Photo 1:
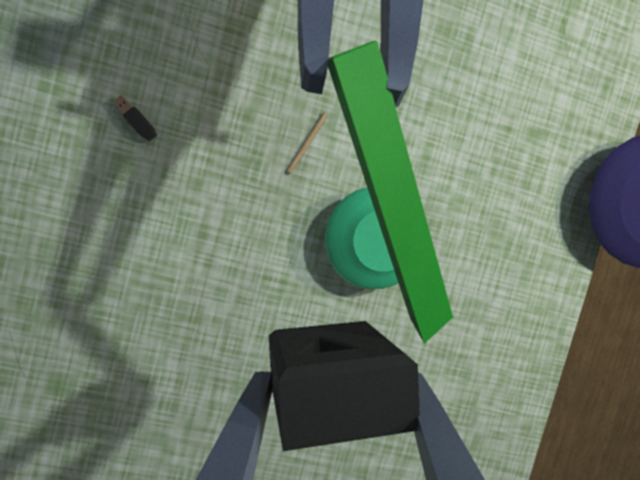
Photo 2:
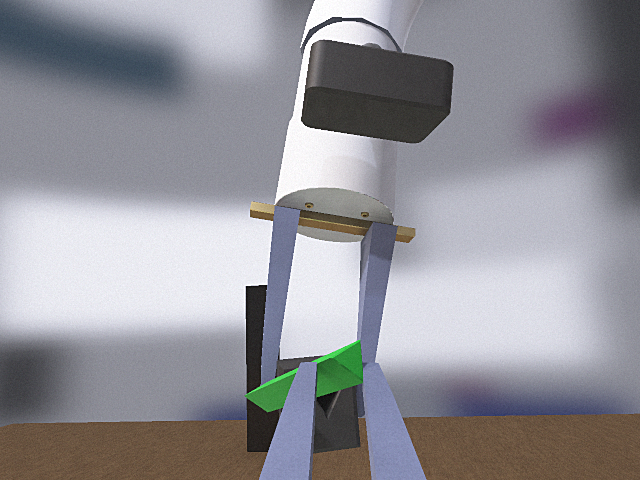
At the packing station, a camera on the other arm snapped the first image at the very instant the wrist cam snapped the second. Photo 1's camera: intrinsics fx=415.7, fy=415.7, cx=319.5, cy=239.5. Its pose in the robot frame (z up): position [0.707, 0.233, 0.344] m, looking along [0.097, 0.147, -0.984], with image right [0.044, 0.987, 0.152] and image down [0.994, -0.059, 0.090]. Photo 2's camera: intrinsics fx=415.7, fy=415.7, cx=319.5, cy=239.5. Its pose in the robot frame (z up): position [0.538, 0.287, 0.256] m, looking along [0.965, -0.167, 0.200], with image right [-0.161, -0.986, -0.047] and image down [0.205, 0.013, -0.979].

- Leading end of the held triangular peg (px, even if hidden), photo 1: (429, 327)
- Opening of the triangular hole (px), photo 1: (325, 345)
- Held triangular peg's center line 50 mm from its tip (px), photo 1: (384, 179)
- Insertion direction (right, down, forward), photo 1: [0.05, 1.00, 0.06]
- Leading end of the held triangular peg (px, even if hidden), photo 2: (259, 396)
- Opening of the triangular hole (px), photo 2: (326, 395)
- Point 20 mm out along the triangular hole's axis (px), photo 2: (334, 404)
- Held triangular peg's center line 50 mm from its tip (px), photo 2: (306, 377)
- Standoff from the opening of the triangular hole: 3.4 mm
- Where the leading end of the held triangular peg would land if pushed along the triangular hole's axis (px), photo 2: (259, 395)
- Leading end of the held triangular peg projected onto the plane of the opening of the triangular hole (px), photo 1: (429, 338)

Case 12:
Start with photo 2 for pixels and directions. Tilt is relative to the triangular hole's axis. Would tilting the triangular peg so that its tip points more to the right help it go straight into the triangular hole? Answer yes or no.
yes

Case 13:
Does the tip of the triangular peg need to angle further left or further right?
Further right

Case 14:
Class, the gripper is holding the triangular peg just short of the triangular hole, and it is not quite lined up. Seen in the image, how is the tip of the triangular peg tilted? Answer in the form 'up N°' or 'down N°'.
down 17°

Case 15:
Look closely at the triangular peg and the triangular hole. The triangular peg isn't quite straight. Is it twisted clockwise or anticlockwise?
anticlockwise

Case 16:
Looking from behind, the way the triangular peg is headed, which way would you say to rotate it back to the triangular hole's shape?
Clockwise.

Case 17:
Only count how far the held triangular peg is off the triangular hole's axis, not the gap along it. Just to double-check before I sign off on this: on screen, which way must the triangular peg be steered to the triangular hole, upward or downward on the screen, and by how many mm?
Downward, 1.4 mm

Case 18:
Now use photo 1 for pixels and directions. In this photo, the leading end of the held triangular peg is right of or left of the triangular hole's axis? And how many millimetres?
Right, 31.9 mm

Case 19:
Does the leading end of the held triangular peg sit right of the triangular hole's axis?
Yes
